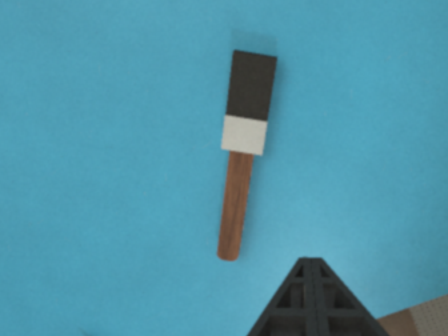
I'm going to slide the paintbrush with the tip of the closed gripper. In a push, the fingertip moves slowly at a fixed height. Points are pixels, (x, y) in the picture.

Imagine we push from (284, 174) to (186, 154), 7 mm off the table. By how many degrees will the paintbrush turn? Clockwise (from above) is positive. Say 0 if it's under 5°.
35
